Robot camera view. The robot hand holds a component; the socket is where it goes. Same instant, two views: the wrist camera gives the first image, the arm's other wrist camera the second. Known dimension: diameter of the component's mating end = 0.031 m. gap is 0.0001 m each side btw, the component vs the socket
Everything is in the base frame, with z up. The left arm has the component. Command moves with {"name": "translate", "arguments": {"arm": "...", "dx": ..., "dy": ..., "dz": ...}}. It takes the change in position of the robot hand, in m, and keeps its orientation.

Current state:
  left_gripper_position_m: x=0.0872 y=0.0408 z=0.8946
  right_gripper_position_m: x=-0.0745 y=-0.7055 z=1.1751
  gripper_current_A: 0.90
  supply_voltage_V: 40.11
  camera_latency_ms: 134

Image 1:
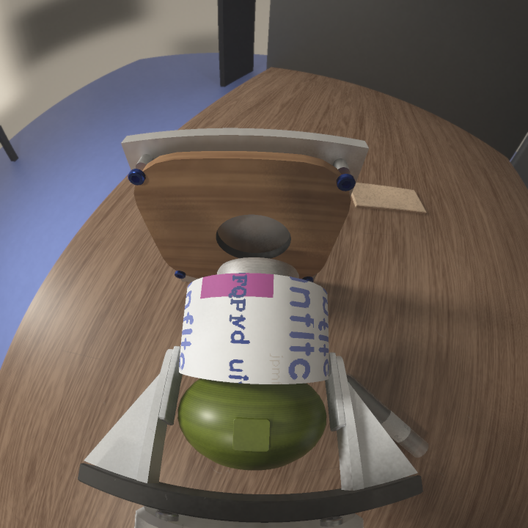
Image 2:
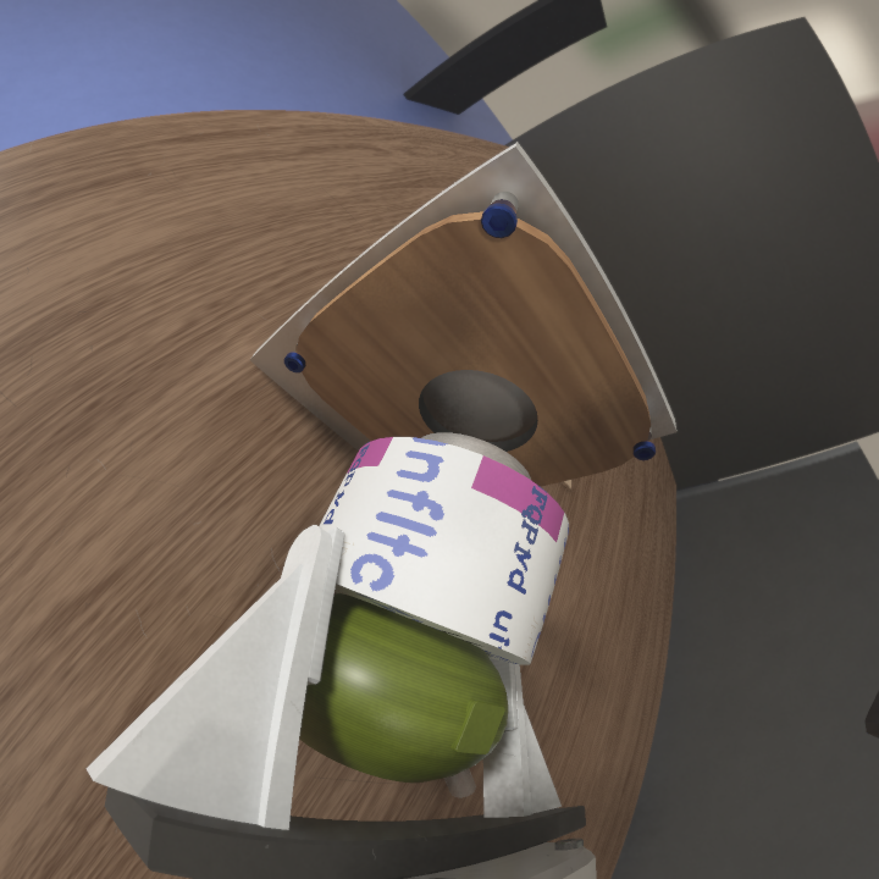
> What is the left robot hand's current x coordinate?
0.0872 m
